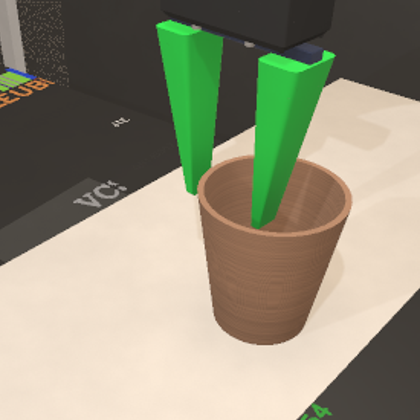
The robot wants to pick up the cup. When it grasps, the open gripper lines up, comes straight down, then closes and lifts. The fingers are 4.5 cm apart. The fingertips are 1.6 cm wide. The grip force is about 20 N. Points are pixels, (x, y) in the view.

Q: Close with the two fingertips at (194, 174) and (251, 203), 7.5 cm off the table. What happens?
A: It's held firmly, and lifts cleanly.
